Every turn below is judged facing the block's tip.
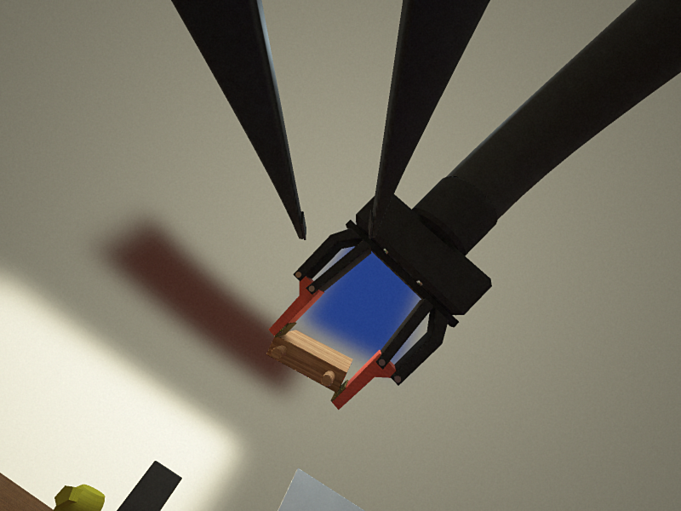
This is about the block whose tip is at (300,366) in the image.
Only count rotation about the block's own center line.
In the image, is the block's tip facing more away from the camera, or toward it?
Toward
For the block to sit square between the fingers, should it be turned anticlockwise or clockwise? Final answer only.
Clockwise
